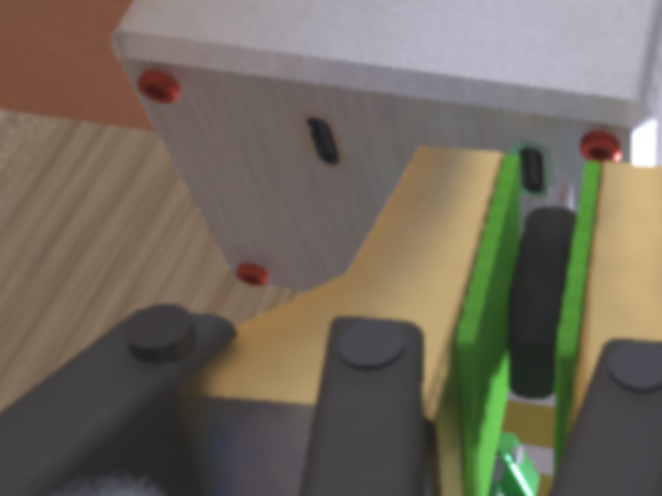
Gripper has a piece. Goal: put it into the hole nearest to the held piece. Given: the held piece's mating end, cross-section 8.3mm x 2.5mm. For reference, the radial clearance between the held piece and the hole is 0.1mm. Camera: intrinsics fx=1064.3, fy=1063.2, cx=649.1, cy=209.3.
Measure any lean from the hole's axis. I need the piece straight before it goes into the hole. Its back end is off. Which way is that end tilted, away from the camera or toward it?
Toward the camera.
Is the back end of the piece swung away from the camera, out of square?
No
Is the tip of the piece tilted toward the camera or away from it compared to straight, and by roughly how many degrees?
Away from the camera, 17°
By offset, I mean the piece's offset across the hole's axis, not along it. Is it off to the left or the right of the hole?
right
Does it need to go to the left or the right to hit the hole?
left
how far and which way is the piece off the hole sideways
4.0 mm right
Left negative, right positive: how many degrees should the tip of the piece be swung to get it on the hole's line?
2°
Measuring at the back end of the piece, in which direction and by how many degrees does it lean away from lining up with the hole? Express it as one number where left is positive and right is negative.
-2°
